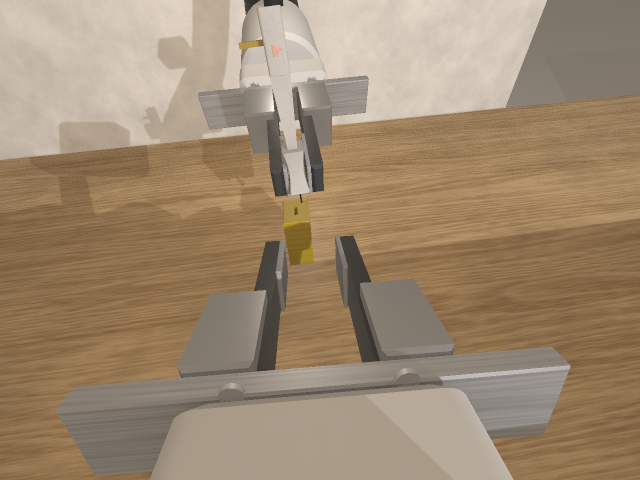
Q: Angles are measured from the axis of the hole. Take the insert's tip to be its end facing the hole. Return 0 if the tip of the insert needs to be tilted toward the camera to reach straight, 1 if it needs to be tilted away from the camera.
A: 1
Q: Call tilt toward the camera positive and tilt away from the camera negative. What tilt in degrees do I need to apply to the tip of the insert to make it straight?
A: -8°
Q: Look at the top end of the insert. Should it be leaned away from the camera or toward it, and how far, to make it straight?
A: Toward the camera, 8 degrees
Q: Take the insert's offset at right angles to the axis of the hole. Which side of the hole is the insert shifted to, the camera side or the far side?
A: The camera side, 2.9 mm.
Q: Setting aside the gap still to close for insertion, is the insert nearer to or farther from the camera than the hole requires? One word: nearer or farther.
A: nearer
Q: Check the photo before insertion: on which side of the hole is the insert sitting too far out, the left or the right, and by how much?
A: The right, 3.4 mm
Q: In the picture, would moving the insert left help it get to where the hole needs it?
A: Yes
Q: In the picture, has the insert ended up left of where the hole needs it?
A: No
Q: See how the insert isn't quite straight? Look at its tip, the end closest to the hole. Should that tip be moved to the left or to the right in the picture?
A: Left
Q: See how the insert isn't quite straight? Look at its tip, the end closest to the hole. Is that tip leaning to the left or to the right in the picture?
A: Right
